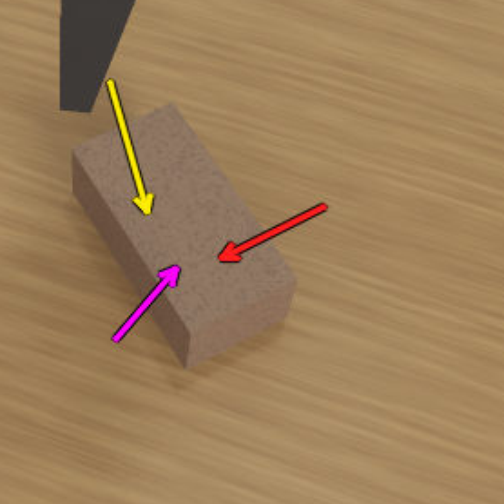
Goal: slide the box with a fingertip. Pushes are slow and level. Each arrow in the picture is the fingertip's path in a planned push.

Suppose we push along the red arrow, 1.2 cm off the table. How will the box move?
It slides, and turns clockwise by about 20° (seen from above).
